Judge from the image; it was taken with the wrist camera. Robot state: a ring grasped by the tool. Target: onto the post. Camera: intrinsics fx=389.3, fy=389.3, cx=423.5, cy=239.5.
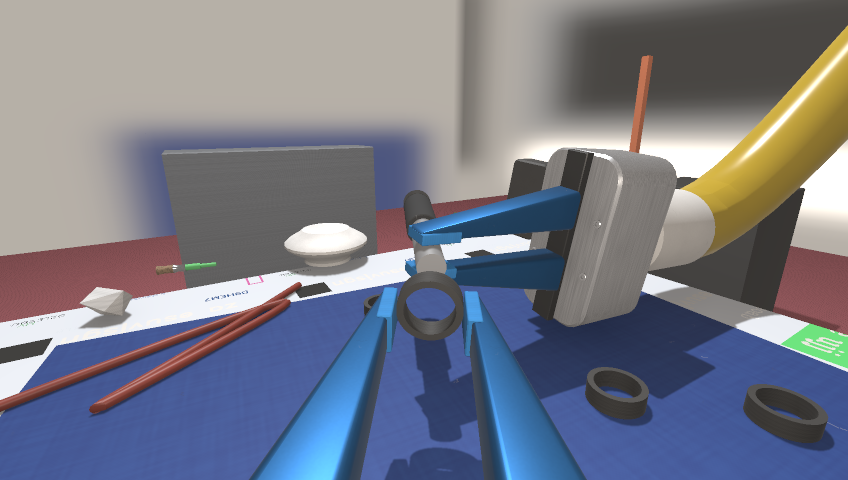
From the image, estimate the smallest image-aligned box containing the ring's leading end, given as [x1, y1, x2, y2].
[399, 270, 463, 327]
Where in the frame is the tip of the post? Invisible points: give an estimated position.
(431, 267)
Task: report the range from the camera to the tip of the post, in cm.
18.7 cm
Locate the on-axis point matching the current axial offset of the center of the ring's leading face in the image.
(435, 284)
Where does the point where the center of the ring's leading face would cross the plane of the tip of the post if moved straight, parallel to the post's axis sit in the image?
(427, 281)
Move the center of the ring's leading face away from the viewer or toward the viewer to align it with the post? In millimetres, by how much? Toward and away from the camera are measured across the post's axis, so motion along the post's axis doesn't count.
7 mm toward
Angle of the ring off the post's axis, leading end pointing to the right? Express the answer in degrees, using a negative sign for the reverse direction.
8.2
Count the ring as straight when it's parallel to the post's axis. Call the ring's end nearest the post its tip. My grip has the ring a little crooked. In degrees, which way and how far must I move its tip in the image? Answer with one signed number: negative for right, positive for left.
8.2°
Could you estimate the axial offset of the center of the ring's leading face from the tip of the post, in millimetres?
17
